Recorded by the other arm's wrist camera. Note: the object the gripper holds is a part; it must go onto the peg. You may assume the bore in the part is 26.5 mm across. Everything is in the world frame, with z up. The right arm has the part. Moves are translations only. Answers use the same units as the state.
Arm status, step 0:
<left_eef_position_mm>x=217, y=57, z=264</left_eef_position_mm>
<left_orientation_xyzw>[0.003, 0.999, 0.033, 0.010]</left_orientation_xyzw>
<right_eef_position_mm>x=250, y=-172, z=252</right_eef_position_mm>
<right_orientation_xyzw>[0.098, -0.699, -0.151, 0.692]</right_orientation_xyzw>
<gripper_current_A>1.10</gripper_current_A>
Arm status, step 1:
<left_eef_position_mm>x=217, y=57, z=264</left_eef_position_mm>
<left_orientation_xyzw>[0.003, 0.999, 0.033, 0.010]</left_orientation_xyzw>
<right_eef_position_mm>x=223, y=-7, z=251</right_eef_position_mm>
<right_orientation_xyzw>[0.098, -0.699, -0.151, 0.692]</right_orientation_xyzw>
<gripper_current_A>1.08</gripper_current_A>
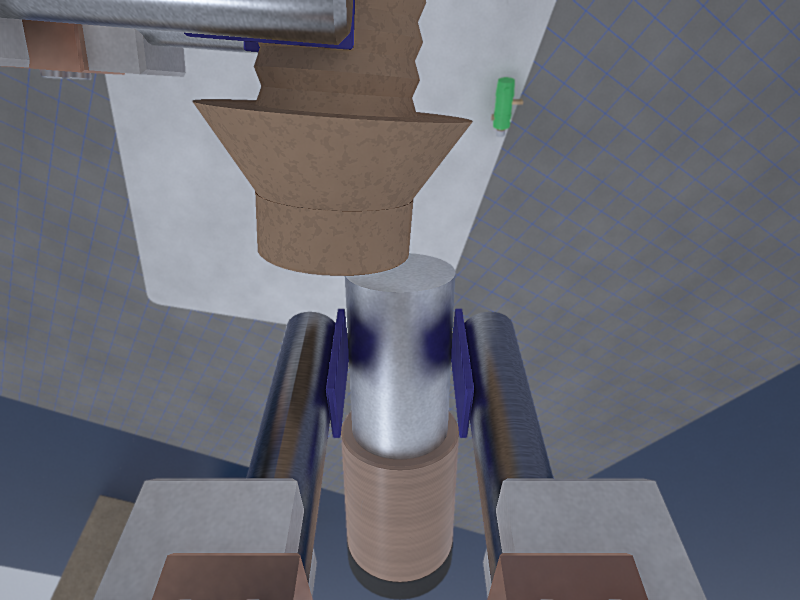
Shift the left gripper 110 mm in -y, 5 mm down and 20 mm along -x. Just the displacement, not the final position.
x=-20, y=-110, z=-5
